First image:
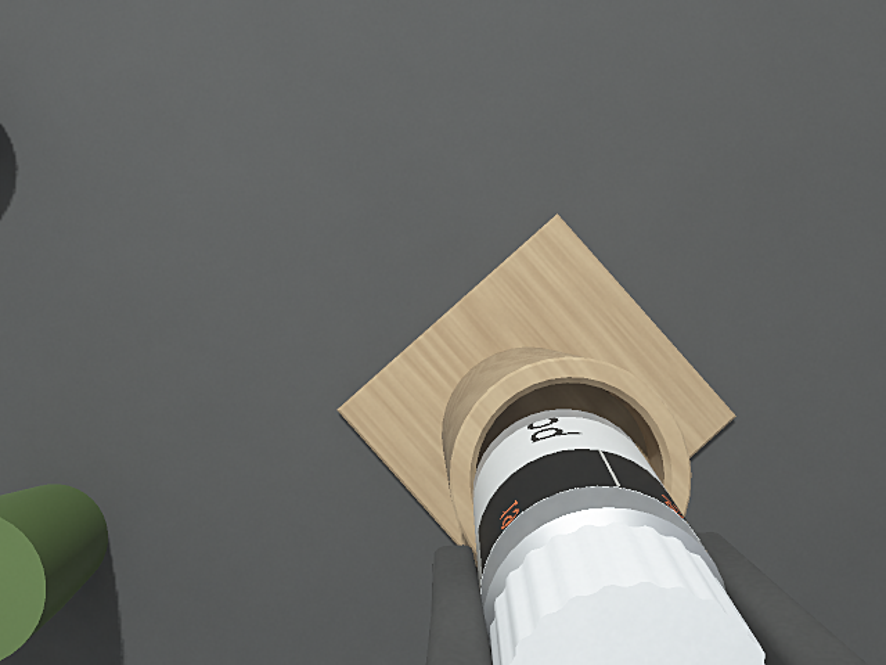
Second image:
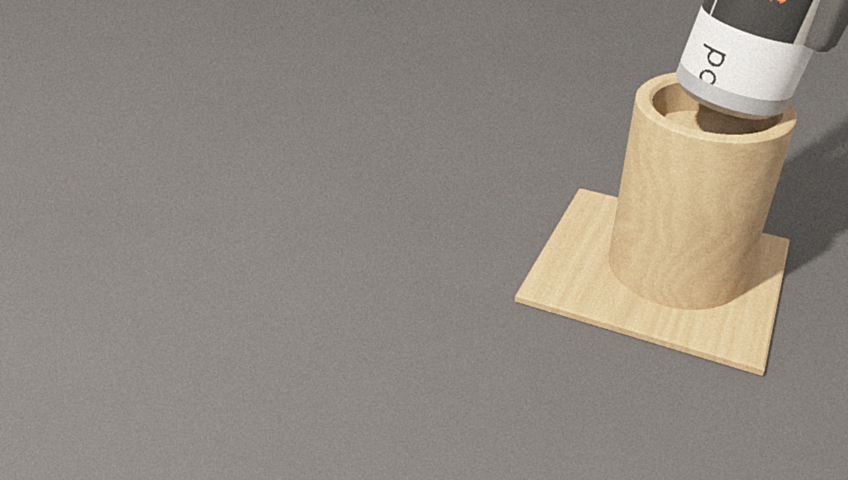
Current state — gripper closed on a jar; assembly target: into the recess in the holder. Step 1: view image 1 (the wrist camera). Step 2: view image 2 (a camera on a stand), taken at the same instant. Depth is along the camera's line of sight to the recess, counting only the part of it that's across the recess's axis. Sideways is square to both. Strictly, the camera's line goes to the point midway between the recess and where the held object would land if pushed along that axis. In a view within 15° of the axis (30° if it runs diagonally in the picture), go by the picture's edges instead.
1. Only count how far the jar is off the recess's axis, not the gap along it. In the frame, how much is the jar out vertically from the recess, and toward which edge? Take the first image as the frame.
1 mm, toward the bottom edge
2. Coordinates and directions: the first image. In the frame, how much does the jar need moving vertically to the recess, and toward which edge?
1 mm, toward the top edge
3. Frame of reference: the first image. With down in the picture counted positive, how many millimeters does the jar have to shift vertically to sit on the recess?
-1 mm
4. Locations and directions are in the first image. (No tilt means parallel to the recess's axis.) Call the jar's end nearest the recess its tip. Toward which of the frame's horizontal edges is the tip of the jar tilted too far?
Toward the top edge
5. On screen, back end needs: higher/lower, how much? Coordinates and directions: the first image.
Higher, 11°
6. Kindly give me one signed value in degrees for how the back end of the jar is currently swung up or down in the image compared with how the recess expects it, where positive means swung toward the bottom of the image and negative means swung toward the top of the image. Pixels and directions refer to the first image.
+11°
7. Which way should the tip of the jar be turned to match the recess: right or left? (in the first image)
Left
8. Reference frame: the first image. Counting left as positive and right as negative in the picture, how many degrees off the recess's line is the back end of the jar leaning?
2°
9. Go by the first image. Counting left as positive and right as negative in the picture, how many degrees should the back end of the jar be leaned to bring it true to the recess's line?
-2°
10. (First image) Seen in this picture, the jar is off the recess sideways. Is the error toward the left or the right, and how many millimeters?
Toward the left, 2 mm
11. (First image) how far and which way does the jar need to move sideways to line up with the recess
2 mm right
